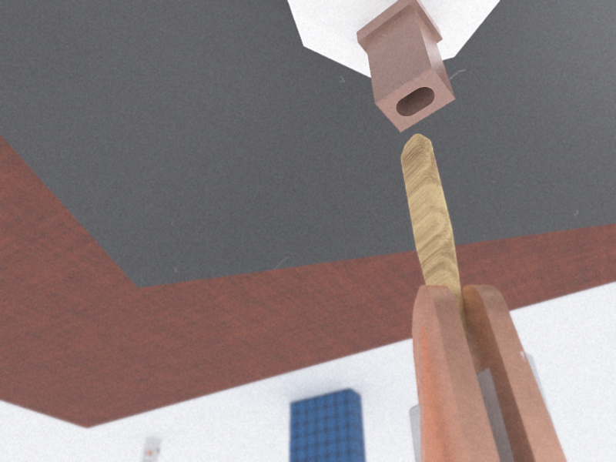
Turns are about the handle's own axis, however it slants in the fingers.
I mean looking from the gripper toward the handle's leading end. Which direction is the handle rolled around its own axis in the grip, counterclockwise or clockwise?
Clockwise
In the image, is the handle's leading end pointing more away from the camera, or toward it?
Away
